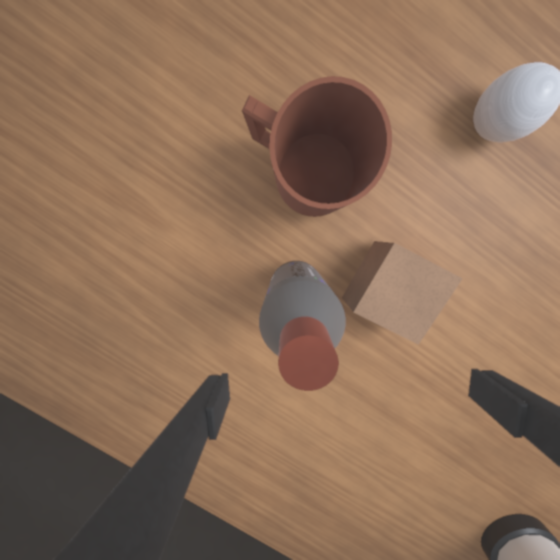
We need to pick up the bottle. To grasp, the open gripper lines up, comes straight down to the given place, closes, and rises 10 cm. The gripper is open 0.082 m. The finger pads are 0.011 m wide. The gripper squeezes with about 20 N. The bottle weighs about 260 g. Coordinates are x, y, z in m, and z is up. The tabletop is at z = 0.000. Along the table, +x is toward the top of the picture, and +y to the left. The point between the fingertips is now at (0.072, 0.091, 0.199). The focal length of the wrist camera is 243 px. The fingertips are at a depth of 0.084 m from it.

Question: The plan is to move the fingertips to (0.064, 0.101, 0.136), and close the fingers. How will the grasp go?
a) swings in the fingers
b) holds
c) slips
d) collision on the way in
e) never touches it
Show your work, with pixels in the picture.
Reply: Open fingertips: (237, 333) and (373, 330)
Their height above the table: 0.136 m
Way in: clear.
The fingers overlap it by 0.036 m from their tips.
Width at the pads: 0.037 m
Once gripped, the pads press on it about 30° from head-on.
Weight: about 260 g
Center of mass: (298, 302), 0.001 m horizontally from the middle of where it's gripped
The pads can hold that.
Answer: b
